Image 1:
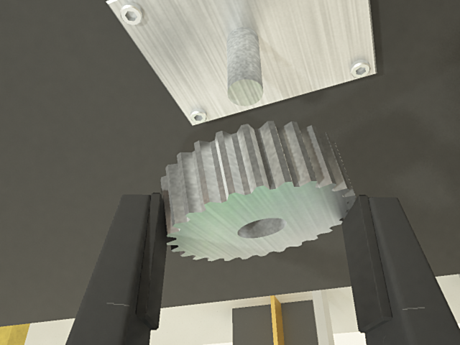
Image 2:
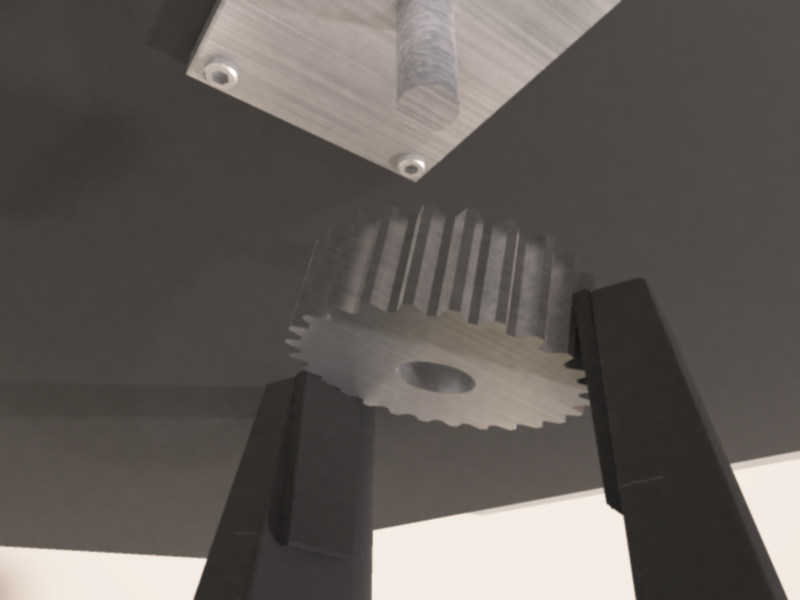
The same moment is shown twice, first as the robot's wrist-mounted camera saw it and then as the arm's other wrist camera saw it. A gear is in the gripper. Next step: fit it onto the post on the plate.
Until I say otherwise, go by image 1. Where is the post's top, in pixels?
(245, 93)
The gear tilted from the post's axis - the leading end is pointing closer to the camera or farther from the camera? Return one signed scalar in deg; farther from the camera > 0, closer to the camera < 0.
-6.4
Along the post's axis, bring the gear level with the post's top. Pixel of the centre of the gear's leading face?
(244, 81)
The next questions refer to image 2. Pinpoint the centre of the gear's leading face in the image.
(450, 293)
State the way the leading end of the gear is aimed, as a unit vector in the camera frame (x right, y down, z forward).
[0.20, -0.87, 0.46]
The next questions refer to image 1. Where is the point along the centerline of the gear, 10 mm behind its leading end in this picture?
(259, 216)
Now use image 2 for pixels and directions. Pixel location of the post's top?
(427, 109)
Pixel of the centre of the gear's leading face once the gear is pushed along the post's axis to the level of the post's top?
(443, 125)
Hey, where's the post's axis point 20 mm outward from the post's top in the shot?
(430, 209)
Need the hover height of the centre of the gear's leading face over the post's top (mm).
32.0 mm
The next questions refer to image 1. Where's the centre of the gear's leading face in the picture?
(249, 176)
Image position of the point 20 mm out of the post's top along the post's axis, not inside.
(248, 147)
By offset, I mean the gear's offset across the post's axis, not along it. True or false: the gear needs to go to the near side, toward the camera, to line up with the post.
False
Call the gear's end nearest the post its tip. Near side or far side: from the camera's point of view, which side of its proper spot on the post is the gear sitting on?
Near side
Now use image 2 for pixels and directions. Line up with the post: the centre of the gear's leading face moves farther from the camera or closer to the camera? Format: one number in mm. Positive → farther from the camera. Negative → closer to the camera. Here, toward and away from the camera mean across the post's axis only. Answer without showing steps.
-3.7
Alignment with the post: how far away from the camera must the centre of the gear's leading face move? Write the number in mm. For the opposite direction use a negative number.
-3.7
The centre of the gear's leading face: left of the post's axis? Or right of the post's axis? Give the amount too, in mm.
Right, 2.4 mm
